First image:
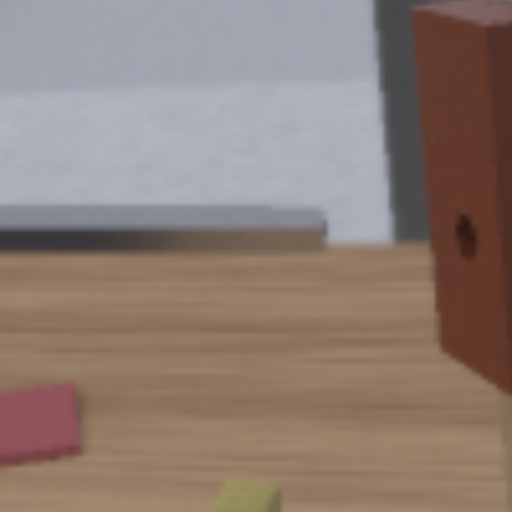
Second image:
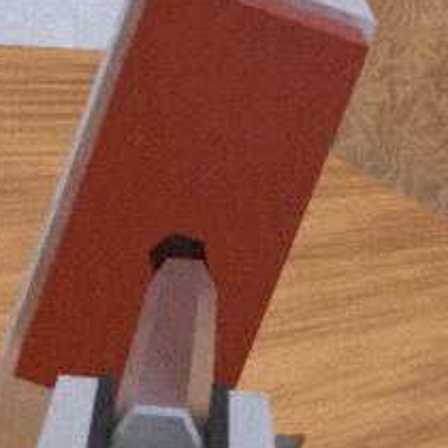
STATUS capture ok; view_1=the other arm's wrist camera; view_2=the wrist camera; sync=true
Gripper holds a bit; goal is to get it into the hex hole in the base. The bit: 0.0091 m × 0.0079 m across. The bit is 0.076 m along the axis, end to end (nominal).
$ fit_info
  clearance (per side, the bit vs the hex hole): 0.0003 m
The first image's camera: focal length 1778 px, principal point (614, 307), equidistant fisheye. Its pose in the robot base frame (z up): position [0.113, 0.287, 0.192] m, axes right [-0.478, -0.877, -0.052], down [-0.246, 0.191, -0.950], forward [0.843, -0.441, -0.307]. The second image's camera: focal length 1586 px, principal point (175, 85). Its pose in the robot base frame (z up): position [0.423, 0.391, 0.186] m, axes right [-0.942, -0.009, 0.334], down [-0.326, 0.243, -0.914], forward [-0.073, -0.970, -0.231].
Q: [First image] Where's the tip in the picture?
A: (321, 229)
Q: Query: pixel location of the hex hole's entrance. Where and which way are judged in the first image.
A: (466, 238)
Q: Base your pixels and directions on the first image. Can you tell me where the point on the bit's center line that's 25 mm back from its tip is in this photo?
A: (180, 229)
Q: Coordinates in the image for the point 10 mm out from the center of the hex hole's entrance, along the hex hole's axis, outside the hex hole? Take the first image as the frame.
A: (415, 248)
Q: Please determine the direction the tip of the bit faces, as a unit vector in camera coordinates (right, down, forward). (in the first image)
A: [0.91, -0.01, 0.41]
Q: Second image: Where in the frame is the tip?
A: (182, 287)
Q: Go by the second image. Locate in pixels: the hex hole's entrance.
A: (178, 262)
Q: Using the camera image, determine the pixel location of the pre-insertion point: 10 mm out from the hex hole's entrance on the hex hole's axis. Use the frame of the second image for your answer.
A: (178, 286)
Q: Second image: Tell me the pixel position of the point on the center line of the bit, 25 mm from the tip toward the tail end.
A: (176, 327)
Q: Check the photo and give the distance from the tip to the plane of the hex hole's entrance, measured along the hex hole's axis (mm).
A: 26.6
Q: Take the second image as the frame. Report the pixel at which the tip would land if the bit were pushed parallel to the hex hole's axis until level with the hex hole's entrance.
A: (183, 222)
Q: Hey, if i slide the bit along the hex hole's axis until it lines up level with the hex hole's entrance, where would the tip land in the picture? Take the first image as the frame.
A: (460, 204)
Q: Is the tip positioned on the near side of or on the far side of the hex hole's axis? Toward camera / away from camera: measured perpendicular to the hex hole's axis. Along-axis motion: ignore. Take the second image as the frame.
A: near side
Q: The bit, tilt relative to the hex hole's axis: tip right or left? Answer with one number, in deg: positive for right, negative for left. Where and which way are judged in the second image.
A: 2
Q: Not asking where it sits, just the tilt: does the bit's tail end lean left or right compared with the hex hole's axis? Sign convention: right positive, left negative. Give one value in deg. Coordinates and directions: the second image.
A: -2
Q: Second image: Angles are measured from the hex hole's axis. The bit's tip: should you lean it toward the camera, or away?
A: toward
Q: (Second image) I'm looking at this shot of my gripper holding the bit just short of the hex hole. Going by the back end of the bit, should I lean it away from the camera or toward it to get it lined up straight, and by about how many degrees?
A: Away from the camera, 11°
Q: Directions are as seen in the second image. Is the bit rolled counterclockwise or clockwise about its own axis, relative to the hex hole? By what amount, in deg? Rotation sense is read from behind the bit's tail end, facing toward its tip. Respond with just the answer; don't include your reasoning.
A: 15 degrees counterclockwise
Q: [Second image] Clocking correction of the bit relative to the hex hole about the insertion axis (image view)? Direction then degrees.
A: CW 15 deg
